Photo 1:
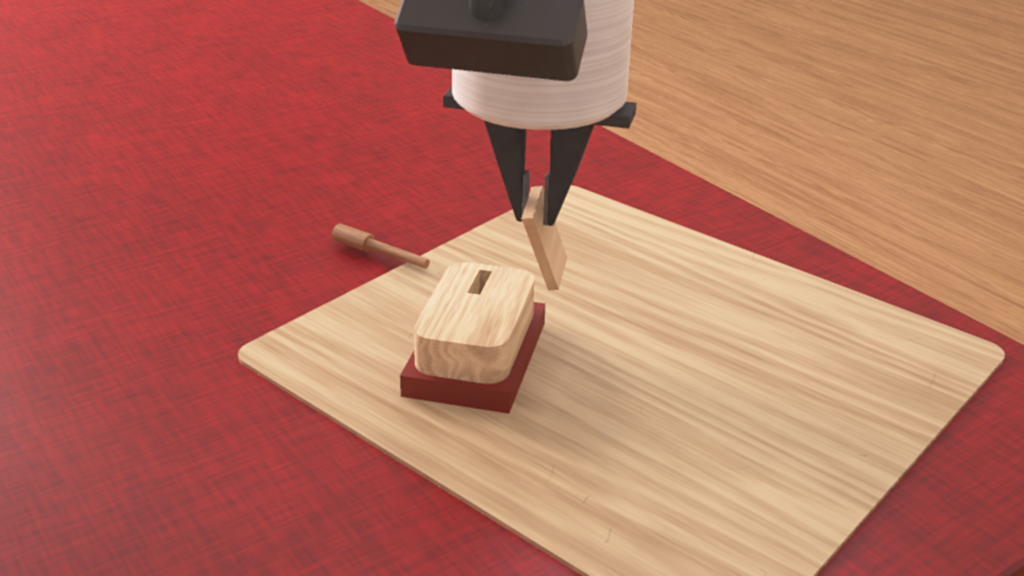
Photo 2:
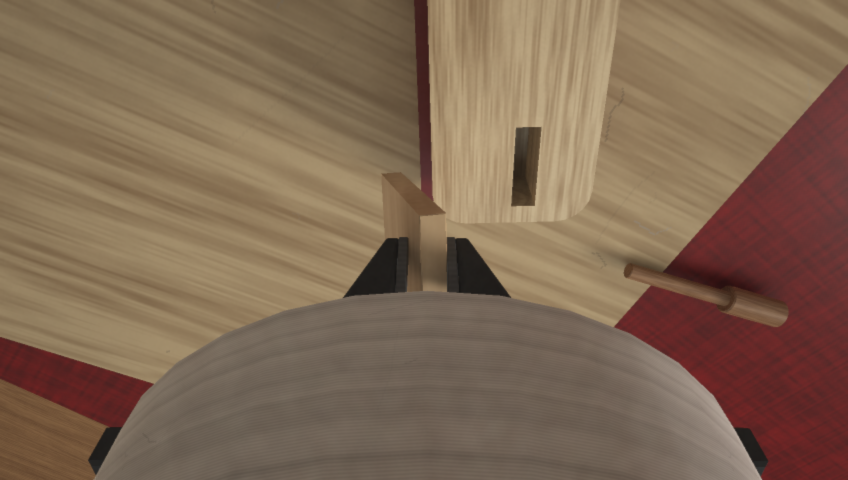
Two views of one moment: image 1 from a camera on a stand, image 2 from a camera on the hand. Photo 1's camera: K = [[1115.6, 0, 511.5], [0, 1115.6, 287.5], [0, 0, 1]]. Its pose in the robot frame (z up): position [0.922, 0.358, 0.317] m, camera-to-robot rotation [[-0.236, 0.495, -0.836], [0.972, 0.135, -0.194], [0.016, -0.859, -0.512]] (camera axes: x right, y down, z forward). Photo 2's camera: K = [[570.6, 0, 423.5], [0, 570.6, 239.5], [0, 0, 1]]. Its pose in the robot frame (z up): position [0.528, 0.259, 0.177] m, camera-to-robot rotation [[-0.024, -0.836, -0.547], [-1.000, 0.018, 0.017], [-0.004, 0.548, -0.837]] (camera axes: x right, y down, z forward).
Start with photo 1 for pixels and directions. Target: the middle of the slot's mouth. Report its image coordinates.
(479, 281)
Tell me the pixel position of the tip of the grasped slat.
(557, 274)
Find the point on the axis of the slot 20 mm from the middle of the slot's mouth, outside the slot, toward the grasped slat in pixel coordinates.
(479, 246)
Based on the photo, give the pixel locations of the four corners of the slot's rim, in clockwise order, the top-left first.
(479, 269), (492, 271), (480, 294), (466, 293)
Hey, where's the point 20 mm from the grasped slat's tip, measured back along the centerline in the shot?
(547, 245)
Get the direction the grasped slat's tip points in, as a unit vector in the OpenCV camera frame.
[0.28, 0.70, 0.66]
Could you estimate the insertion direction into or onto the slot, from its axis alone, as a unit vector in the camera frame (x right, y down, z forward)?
[-0.02, 0.86, 0.51]
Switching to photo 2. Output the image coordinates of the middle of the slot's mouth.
(525, 168)
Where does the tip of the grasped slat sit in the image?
(393, 212)
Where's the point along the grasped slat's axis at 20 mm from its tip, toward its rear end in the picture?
(407, 231)
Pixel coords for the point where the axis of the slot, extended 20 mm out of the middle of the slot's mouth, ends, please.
(537, 203)
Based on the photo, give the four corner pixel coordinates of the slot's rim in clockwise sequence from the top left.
(515, 127), (541, 126), (534, 205), (511, 206)
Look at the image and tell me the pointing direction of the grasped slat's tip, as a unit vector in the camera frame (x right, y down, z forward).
[-0.23, -0.28, 0.93]
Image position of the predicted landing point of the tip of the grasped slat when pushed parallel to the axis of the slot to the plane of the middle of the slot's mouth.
(393, 206)
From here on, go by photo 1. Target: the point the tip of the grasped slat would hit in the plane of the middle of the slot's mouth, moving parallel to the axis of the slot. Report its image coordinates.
(557, 280)
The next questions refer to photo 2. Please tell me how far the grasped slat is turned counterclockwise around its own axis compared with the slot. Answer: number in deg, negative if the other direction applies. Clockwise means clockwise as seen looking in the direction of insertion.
-2
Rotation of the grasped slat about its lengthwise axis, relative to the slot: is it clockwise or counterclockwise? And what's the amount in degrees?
2° clockwise
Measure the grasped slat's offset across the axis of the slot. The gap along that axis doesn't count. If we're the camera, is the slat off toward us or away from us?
away from us
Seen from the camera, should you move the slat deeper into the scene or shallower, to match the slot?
Shallower
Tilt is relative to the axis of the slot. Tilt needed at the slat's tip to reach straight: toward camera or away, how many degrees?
Toward, 15°
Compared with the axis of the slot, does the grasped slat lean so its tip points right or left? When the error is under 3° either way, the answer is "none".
left
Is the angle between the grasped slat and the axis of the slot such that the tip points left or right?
left
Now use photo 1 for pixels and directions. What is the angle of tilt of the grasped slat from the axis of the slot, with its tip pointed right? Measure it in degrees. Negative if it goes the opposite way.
17
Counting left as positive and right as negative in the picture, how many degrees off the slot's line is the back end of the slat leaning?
17°
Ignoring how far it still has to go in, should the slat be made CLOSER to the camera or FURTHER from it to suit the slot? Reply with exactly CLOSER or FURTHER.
CLOSER
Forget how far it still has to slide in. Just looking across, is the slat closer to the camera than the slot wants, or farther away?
farther away
